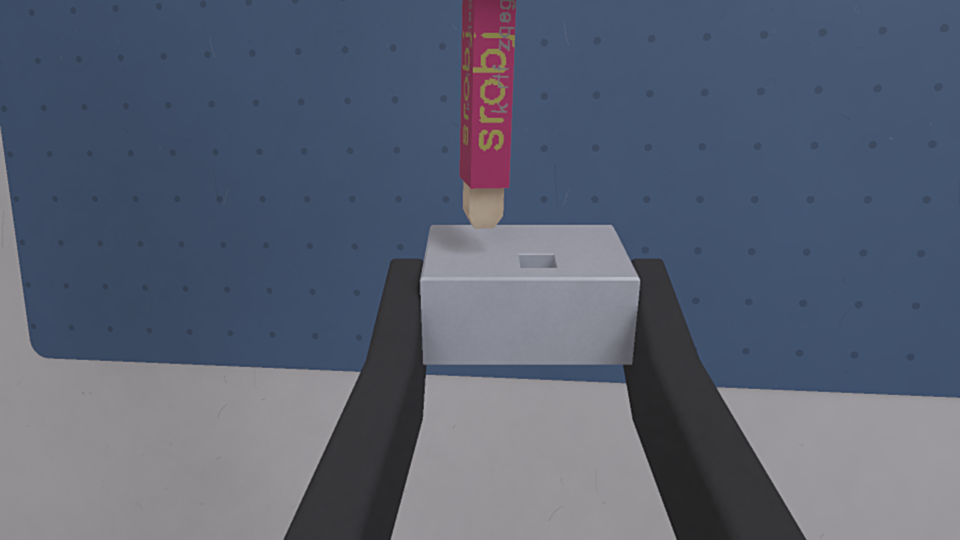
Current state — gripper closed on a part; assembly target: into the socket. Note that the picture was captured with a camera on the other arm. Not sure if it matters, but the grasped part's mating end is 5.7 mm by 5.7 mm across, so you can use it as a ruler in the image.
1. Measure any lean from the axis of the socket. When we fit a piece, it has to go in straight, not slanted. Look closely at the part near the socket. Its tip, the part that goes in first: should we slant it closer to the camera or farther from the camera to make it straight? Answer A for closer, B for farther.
B
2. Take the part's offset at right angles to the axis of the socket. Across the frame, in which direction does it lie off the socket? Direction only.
left
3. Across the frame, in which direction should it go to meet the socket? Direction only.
right
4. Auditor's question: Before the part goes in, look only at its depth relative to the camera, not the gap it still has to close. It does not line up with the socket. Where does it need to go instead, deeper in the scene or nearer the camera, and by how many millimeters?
Nearer the camera, 1.9 mm
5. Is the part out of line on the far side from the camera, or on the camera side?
On the far side from the camera, 1.9 mm.
